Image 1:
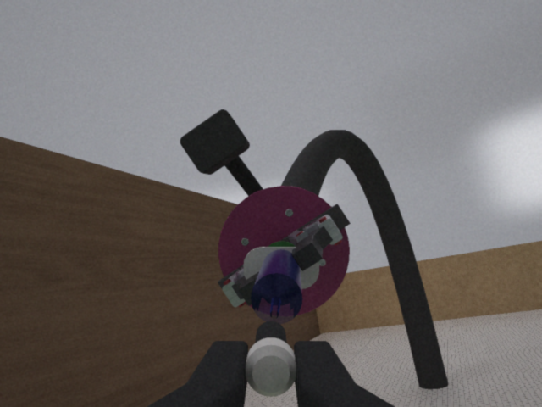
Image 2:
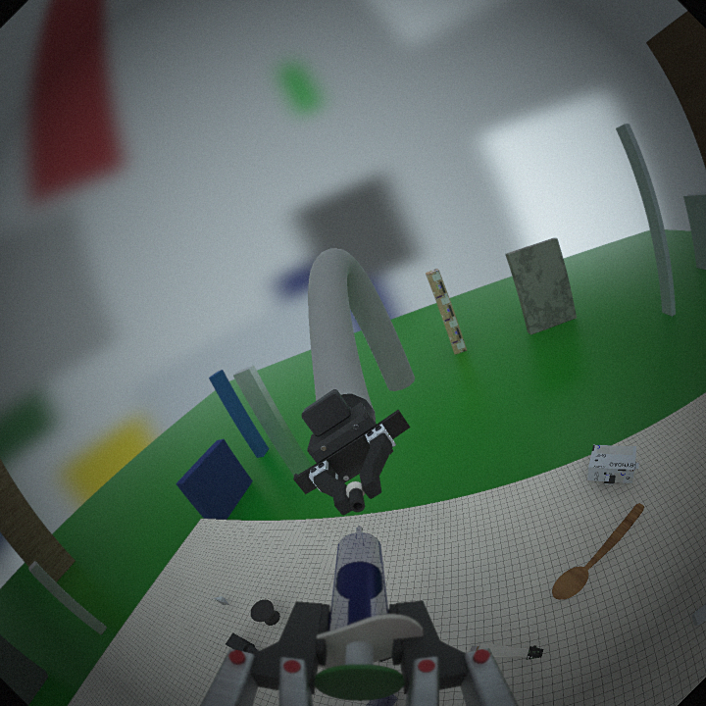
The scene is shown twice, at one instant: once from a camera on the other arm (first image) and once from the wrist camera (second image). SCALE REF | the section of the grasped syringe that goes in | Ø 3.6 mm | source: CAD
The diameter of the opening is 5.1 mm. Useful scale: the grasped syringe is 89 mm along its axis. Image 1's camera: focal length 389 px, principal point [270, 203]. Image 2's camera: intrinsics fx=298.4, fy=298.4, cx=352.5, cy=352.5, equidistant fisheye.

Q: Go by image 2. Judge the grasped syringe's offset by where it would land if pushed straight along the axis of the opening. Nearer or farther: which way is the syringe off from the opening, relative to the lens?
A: Farther
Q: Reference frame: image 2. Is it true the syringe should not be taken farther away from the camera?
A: Yes
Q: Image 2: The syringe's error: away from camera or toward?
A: Away from the camera.
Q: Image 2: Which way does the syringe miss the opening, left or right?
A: left
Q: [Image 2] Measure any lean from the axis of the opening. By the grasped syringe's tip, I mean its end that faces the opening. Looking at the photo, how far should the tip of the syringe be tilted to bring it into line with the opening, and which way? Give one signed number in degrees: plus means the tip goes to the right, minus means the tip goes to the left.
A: -4°
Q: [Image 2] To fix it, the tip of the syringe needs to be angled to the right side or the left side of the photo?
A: It needs to be angled to the left side.
